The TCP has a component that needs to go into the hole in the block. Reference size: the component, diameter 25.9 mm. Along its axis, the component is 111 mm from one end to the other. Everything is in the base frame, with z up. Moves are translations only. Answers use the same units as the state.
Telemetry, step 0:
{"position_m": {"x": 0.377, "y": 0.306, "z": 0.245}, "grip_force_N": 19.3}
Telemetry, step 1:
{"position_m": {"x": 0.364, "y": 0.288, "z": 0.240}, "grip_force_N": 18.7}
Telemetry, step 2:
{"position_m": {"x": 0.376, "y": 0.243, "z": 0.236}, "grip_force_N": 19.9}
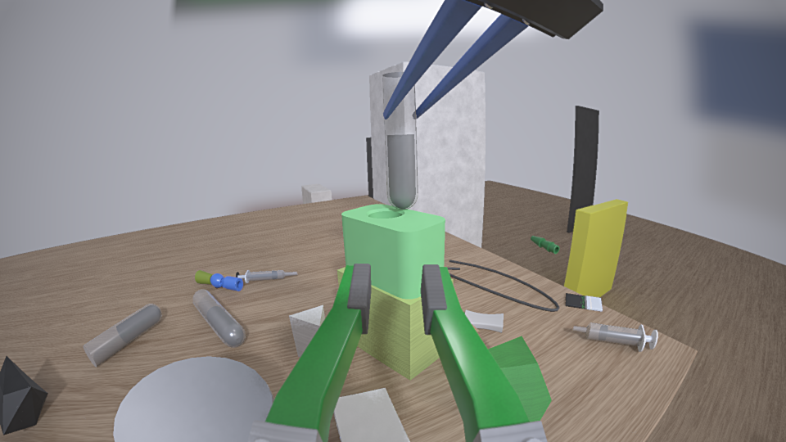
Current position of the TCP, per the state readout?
{"x": 0.376, "y": 0.243, "z": 0.236}

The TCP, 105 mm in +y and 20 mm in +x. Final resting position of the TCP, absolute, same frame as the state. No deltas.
{"x": 0.396, "y": 0.348, "z": 0.236}
